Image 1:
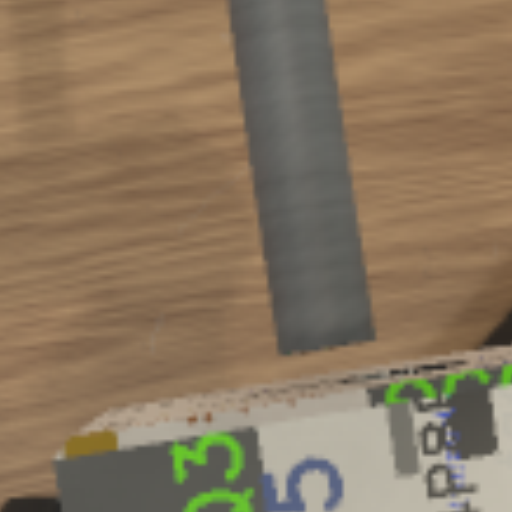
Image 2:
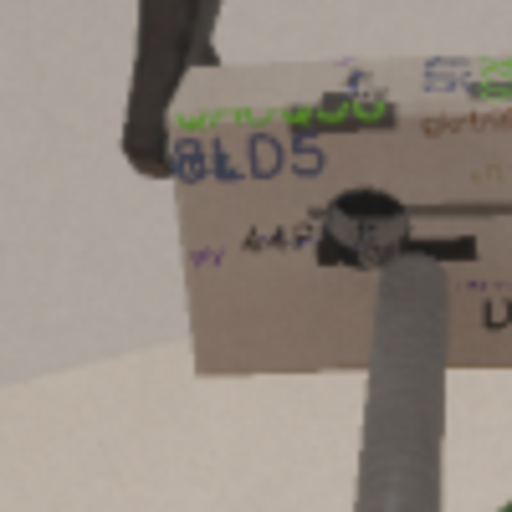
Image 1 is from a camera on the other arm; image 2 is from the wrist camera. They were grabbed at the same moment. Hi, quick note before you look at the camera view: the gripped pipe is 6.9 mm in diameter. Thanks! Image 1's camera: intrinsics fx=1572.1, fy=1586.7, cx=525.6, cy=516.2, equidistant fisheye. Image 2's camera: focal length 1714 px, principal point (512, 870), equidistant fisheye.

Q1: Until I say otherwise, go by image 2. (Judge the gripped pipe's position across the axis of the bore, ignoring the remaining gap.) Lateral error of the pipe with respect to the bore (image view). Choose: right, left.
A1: Right
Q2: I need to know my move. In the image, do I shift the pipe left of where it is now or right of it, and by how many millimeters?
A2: Left of it, 5.3 mm
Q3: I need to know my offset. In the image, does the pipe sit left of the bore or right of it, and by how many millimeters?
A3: Right of it, 5.3 mm
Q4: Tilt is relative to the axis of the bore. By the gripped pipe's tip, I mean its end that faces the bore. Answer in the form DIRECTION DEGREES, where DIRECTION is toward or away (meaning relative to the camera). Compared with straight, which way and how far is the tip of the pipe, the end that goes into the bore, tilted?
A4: toward 2.5
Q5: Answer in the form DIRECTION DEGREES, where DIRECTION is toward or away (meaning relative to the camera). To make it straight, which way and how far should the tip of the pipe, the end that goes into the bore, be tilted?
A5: away 2.5
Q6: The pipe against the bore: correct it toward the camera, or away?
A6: toward the camera
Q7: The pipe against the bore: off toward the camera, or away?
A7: away
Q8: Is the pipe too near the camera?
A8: No
